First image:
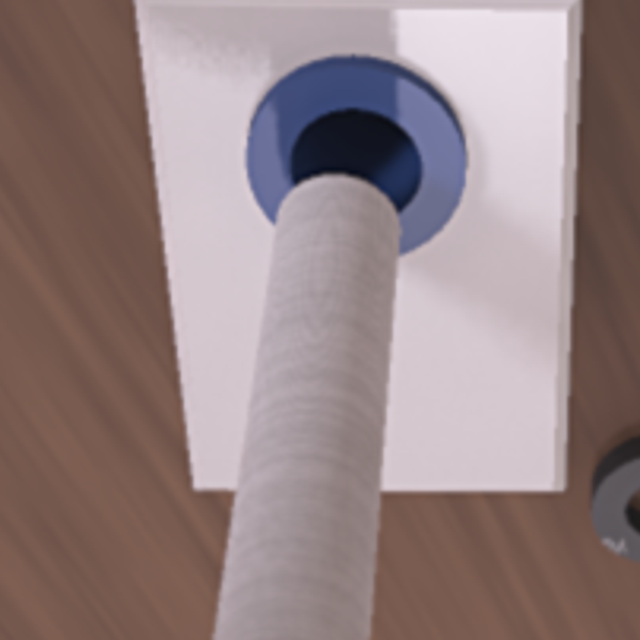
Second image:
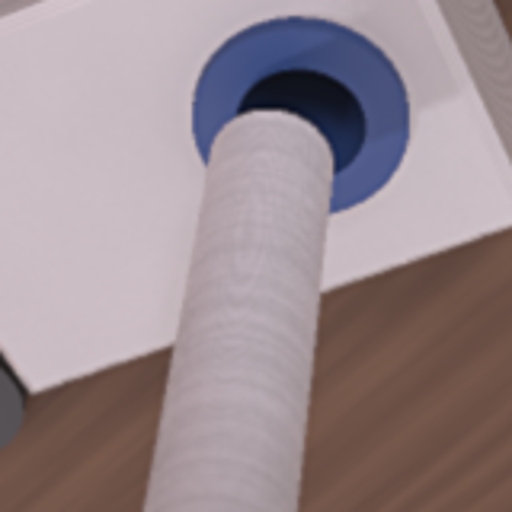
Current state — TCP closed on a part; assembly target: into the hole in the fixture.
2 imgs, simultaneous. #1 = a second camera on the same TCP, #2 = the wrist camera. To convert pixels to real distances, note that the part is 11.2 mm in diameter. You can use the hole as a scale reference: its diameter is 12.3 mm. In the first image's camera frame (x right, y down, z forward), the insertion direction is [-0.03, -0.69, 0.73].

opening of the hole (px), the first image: (356, 168)
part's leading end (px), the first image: (338, 228)
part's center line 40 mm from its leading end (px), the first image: (305, 523)
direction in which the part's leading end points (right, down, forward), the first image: [-0.01, -0.71, 0.70]
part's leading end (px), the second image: (271, 164)
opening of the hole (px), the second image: (300, 126)
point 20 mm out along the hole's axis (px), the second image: (293, 249)
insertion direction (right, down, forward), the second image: [-0.03, -0.69, 0.73]
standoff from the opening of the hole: 7 mm
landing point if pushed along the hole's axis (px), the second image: (274, 122)
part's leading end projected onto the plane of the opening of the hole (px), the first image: (342, 187)
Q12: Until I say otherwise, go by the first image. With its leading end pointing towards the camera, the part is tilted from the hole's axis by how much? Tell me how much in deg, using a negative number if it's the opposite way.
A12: 2
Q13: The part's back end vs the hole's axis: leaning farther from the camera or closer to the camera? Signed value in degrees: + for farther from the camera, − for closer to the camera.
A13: 2
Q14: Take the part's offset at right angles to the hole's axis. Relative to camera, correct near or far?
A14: Near
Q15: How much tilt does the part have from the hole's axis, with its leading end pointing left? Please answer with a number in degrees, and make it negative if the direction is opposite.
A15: 0
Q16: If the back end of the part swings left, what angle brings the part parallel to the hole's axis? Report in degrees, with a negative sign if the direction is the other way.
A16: 0
